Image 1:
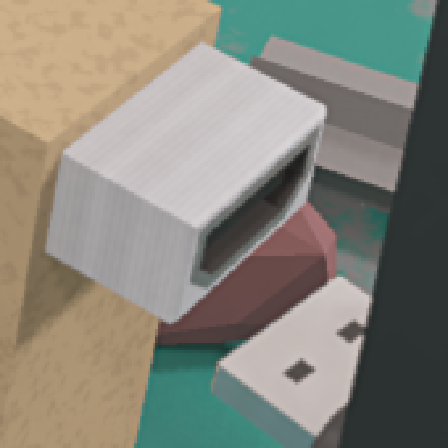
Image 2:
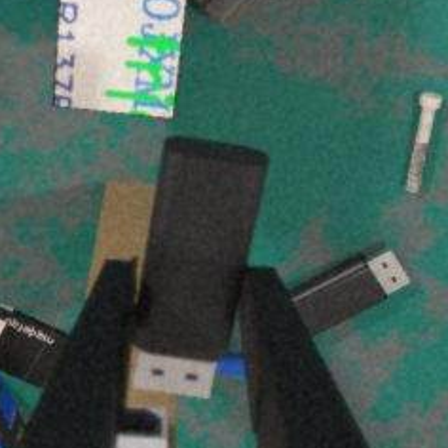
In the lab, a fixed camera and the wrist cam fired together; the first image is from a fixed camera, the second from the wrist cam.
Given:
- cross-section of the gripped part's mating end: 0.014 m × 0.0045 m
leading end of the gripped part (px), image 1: (271, 339)
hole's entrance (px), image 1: (253, 214)
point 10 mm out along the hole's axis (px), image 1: (369, 278)
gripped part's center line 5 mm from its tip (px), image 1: (327, 380)
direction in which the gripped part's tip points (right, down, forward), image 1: [-0.73, -0.47, 0.50]
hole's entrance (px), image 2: (116, 420)
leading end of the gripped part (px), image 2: (171, 386)
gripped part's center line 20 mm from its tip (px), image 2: (189, 292)
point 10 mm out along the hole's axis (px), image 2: (118, 376)
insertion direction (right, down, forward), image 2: [-0.05, 0.92, 0.38]
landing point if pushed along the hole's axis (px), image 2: (168, 420)
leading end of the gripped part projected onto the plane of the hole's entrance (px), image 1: (180, 287)
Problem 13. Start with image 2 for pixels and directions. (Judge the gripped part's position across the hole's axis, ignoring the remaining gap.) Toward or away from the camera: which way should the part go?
Toward the camera
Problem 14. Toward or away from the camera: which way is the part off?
Away from the camera
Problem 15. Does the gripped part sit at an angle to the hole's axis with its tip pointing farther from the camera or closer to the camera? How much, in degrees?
2 degrees closer
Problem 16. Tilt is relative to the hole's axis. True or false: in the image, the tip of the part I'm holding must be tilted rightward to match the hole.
True
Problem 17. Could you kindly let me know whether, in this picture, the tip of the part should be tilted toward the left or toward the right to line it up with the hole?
The tip should be tilted toward the right.
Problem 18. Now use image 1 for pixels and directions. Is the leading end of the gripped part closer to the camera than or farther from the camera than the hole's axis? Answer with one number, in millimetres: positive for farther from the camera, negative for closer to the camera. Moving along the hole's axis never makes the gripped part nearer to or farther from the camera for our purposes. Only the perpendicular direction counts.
-7
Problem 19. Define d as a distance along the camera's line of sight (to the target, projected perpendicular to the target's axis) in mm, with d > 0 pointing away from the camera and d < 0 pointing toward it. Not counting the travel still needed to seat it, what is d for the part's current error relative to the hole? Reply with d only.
-7
